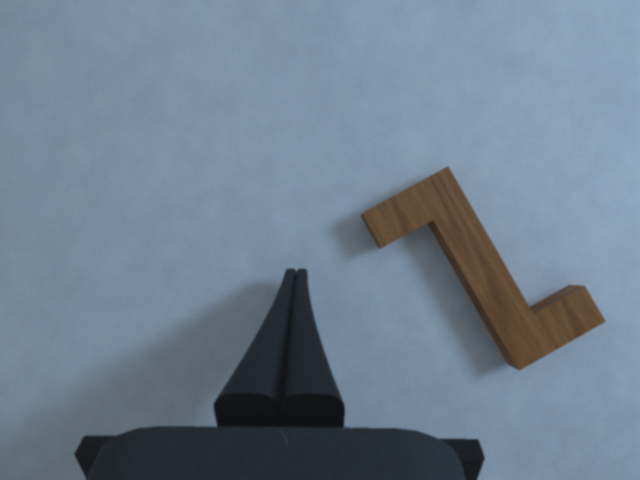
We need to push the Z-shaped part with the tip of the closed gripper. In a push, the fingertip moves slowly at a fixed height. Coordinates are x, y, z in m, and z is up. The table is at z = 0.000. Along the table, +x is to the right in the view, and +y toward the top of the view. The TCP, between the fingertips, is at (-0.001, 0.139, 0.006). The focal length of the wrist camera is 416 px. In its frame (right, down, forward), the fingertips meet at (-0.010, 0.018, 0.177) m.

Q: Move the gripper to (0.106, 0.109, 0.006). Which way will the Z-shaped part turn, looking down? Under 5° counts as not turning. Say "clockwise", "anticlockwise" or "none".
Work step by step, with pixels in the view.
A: The push goes from (296, 281) to (550, 352).
In the view, it goes mostly right.
The center of mass is at (478, 266).
The push's line passes below the center of mass.
Pushing right, below the center of mass, turns it counterclockwise.
Answer: anticlockwise
